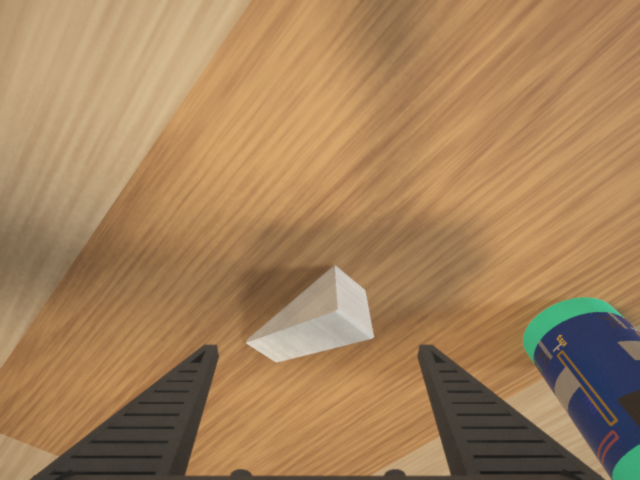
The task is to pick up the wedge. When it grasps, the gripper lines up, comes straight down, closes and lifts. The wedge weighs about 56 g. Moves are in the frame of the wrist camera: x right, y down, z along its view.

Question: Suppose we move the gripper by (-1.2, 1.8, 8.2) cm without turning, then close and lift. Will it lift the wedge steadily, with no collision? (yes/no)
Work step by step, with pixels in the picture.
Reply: Open fingertips: (236, 338) and (362, 339)
Their height above the table: 2.7 cm
Way in: clear.
The fingers overlap it by 0.7 cm from their tips.
They meet a corner or a slope.
That's too steep for friction to hold.
Answer: no
